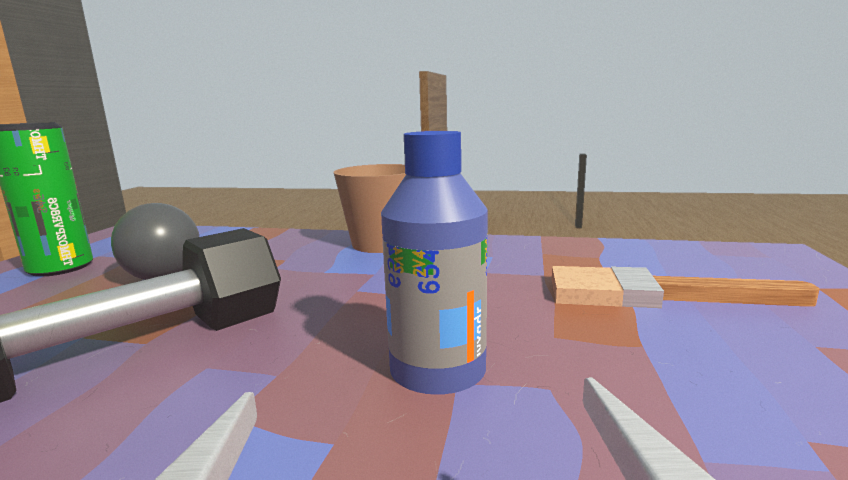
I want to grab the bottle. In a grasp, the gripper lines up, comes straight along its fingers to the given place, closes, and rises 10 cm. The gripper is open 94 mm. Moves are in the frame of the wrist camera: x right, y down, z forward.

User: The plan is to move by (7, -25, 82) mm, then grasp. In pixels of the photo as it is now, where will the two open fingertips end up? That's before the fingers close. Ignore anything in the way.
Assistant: (334, 288) and (539, 280)

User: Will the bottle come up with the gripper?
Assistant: No.
